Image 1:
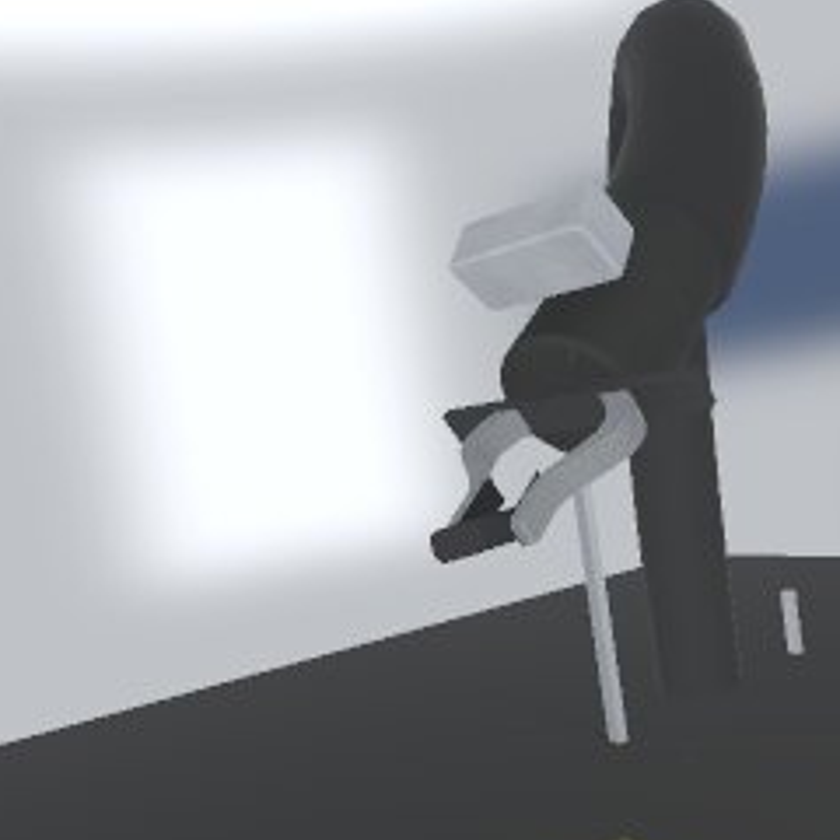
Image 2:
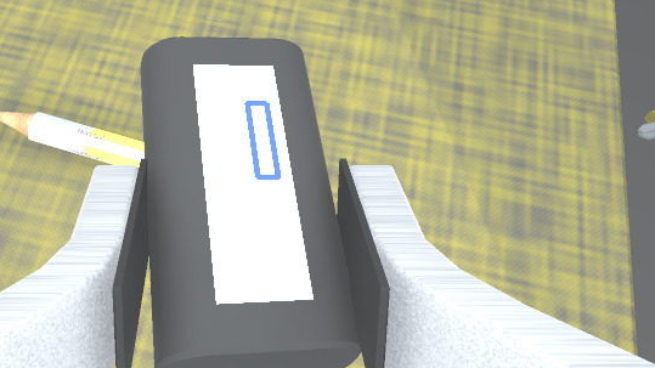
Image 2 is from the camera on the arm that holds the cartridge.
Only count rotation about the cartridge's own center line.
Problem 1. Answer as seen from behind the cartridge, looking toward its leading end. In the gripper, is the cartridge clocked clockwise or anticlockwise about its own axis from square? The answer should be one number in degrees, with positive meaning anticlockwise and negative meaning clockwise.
-10
